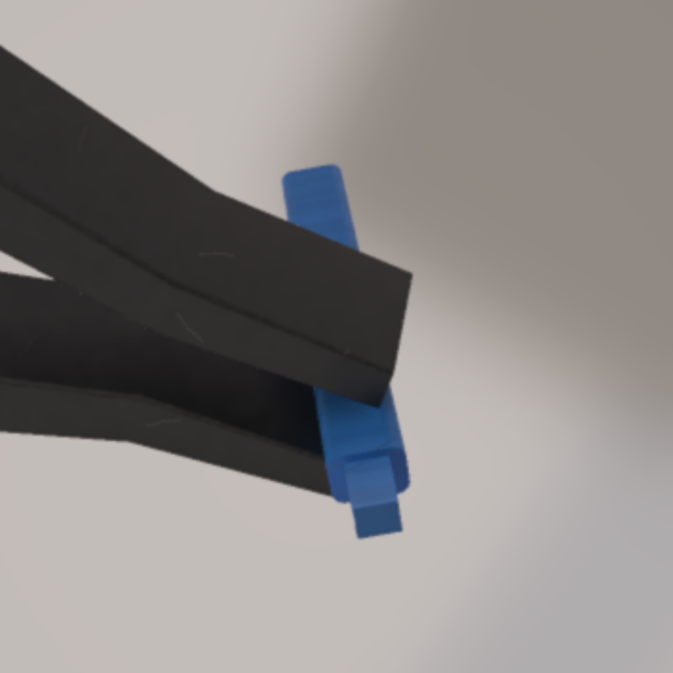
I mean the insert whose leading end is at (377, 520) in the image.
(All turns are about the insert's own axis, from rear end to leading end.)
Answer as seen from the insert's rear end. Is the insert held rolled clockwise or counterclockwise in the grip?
clockwise
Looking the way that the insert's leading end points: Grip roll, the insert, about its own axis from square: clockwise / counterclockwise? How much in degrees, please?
25° clockwise
